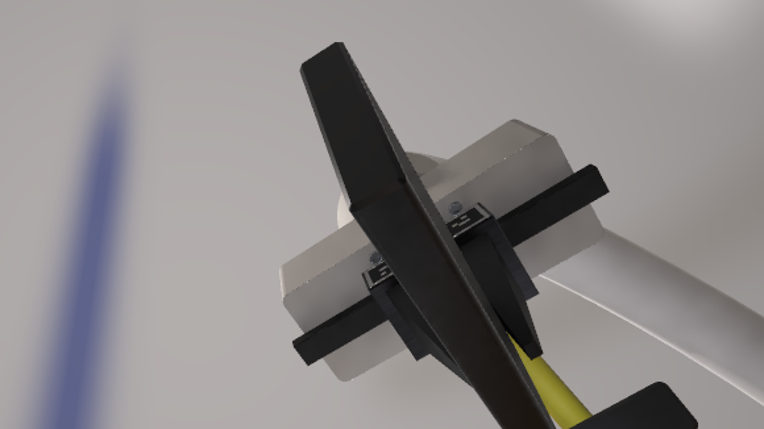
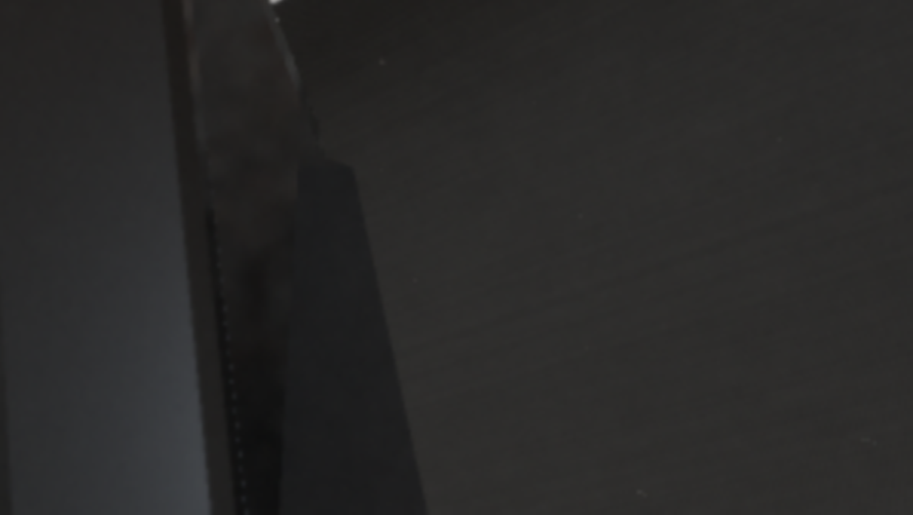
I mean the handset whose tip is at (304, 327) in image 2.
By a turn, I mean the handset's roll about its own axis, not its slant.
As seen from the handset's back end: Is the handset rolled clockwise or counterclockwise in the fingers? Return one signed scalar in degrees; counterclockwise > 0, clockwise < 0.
7

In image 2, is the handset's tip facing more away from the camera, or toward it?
away

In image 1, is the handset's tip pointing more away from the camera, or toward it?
toward
